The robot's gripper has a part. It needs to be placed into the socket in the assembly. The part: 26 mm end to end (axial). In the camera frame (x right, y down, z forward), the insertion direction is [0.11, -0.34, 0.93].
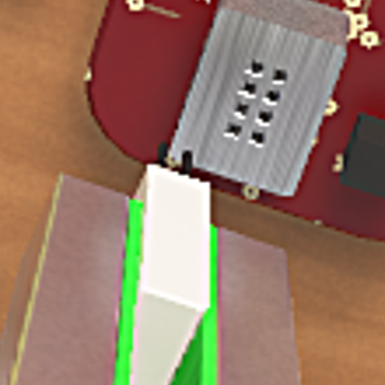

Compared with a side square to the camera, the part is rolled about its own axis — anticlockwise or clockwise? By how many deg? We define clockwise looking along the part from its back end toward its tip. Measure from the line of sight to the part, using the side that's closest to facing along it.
clockwise, 19°
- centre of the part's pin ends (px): (160, 180)
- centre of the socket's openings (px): (256, 104)
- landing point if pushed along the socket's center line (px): (176, 122)
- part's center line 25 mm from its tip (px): (150, 341)

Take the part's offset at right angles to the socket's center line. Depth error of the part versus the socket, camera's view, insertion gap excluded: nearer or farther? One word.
farther

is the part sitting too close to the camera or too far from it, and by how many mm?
too far from the camera, 4.4 mm
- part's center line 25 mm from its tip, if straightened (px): (117, 334)
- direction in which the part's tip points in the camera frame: [0.00, -0.36, 0.93]
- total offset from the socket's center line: 8.7 mm
